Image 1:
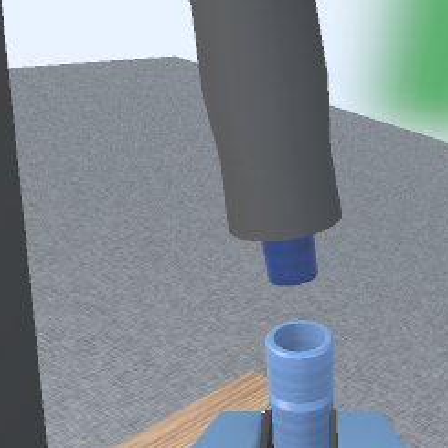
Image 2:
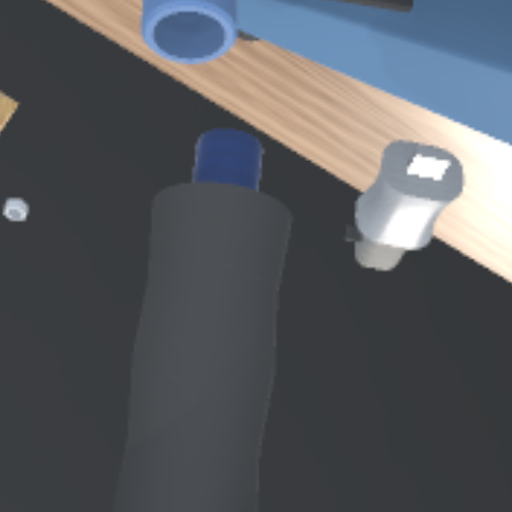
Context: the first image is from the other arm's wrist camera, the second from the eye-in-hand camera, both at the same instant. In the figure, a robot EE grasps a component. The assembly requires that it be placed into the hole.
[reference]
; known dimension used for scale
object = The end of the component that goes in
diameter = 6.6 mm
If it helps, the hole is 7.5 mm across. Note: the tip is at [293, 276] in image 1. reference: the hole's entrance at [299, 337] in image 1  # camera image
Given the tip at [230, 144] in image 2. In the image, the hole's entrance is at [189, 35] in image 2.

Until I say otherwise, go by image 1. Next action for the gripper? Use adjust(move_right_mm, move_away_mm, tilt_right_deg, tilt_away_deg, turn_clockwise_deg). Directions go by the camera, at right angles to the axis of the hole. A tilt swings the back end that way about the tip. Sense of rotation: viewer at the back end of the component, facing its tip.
adjust(0.6, 4.4, 6, -6, 0)
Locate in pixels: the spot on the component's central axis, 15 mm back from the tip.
[275, 155]
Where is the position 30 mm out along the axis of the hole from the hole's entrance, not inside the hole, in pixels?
[293, 120]
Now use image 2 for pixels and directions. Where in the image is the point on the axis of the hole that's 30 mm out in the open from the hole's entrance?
[182, 306]
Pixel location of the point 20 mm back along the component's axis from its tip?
[206, 336]
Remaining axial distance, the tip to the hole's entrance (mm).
12.1 mm
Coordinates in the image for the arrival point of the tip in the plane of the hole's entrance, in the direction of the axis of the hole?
[232, 39]
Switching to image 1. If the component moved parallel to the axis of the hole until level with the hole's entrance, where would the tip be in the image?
[295, 354]
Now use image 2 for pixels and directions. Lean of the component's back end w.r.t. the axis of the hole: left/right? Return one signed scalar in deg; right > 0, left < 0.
-5.6
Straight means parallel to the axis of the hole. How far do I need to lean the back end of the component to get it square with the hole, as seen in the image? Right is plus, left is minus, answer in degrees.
5.6°
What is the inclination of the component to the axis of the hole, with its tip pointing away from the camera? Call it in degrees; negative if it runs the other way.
-6.3
